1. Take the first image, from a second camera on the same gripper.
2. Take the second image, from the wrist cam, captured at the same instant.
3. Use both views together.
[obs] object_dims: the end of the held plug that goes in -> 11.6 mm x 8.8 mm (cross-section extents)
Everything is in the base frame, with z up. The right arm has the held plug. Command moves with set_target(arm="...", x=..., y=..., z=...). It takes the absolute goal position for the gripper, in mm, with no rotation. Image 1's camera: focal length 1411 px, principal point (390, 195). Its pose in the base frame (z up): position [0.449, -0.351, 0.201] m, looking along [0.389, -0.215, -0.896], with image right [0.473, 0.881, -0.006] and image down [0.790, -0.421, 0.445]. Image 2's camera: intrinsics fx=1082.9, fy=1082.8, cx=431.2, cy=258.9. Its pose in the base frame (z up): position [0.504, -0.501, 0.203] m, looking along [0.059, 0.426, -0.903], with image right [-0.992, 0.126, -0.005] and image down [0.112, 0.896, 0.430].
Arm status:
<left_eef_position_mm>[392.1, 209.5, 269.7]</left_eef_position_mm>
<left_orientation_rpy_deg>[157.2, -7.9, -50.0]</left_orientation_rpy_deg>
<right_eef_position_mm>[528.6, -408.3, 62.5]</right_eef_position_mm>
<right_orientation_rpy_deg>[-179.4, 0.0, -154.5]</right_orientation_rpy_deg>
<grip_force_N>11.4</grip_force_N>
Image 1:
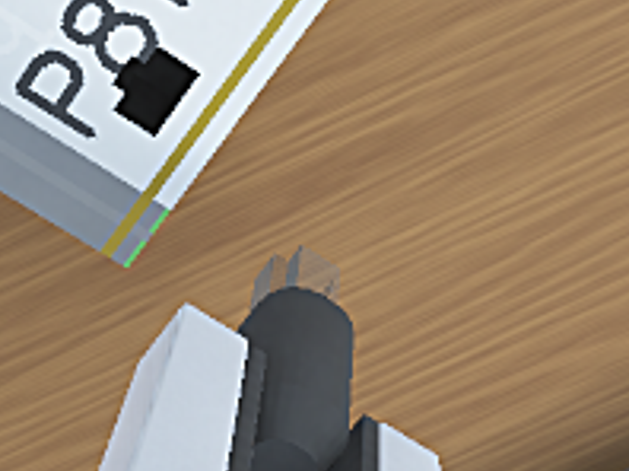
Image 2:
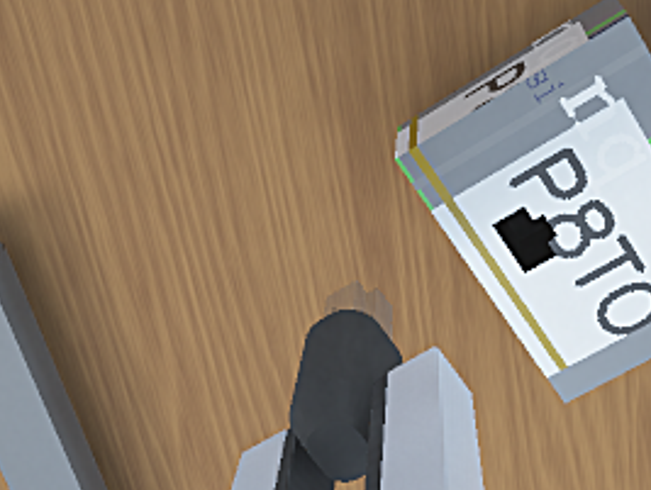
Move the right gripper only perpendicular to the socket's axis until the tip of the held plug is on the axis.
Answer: set_target(arm="right", x=497.3, y=-413.9, z=62.5)

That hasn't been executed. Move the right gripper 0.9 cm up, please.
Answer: set_target(arm="right", x=528.6, y=-408.3, z=71.5)
